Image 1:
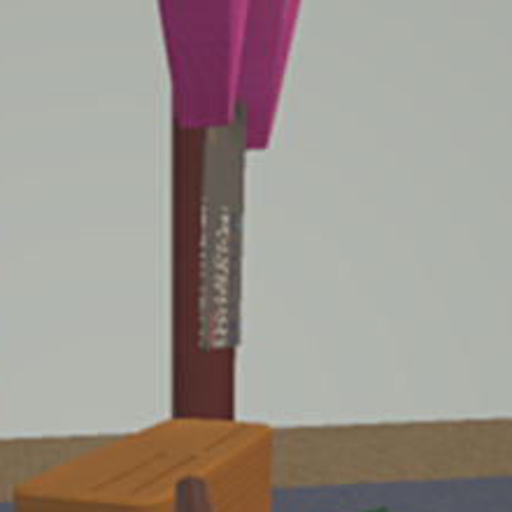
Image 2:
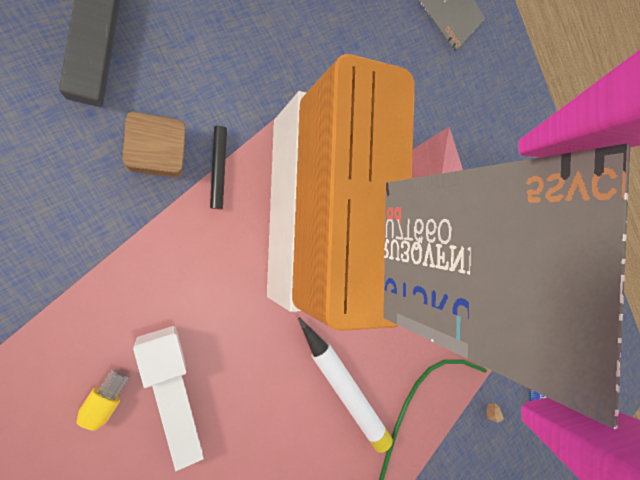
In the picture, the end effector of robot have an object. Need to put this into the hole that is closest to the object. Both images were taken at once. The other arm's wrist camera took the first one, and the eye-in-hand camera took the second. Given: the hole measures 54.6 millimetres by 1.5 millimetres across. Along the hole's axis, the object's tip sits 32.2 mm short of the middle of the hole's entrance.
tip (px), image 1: (221, 347)
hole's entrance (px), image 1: (227, 436)
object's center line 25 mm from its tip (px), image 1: (223, 274)
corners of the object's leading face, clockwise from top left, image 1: (200, 349), (237, 345), (239, 345), (203, 349)
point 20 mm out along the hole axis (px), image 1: (228, 381)
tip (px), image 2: (385, 250)
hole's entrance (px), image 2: (347, 256)
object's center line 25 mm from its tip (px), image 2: (423, 256)
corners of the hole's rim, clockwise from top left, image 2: (347, 200), (350, 200), (346, 312), (343, 312)
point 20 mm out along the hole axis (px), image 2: (367, 258)
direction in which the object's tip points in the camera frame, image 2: [-0.38, -0.04, 0.92]
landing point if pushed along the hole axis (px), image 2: (350, 248)
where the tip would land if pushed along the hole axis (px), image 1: (220, 438)
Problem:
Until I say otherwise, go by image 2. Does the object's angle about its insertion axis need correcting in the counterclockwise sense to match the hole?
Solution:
No.
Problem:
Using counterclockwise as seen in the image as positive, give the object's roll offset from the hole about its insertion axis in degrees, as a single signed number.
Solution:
3
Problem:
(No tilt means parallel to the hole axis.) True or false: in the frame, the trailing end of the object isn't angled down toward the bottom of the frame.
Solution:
False
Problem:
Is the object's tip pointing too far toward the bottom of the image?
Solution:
No
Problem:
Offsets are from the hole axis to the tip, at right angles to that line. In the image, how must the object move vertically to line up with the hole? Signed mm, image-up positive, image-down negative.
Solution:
-4 mm
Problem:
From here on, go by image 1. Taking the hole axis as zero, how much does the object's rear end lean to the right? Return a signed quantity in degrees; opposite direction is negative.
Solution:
+1
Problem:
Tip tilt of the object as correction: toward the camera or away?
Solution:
As correction, the tip should be tilted 3° away from the camera.
